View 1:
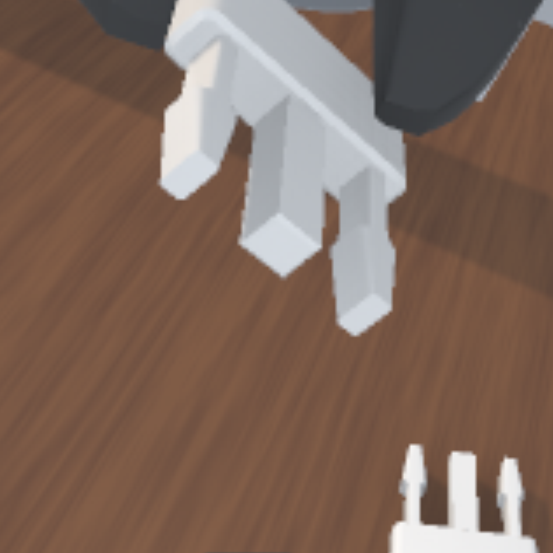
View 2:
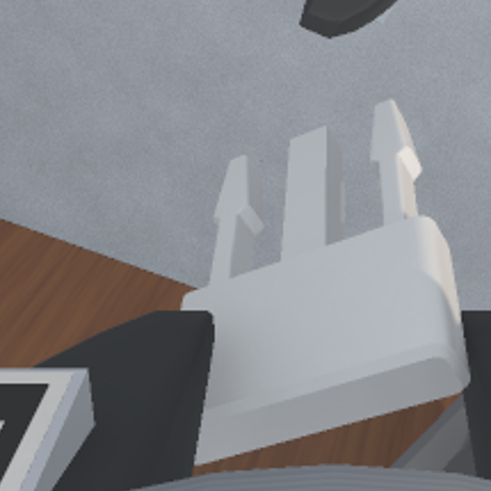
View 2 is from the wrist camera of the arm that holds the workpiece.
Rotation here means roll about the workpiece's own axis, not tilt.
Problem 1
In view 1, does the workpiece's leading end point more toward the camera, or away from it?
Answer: Toward
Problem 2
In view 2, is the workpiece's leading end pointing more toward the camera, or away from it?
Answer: Away
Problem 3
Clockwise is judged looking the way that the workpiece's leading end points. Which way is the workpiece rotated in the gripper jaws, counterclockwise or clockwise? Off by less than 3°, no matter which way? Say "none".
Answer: Counterclockwise
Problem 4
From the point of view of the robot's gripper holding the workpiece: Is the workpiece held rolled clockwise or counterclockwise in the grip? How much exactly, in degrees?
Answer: Counterclockwise, 26°
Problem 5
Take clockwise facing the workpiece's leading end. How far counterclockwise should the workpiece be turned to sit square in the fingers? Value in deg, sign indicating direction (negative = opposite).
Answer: 26
